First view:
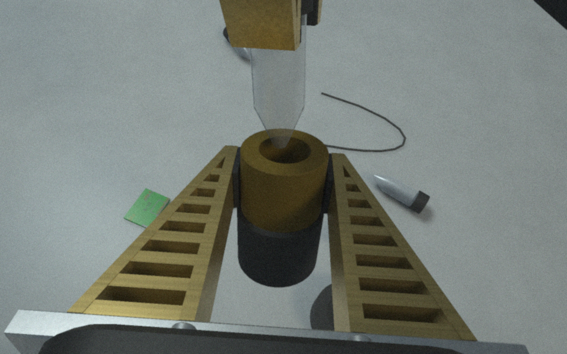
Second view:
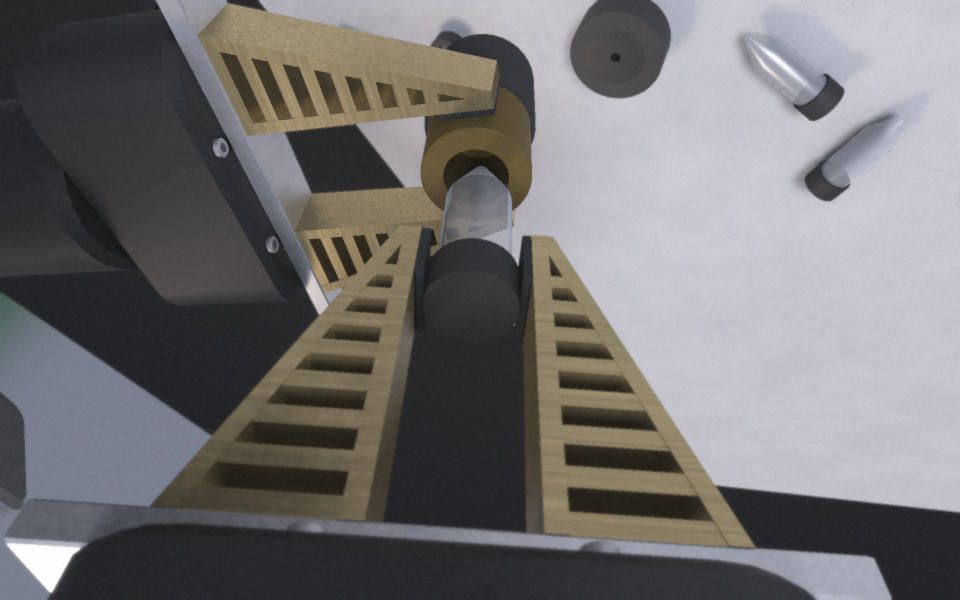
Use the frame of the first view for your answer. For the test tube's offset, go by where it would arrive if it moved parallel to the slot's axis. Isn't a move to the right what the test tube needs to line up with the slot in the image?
Yes

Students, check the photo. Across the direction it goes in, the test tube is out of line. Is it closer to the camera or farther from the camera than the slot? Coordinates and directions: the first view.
Farther

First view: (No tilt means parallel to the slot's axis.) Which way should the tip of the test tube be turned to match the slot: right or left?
Left

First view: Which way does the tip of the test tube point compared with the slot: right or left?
Right
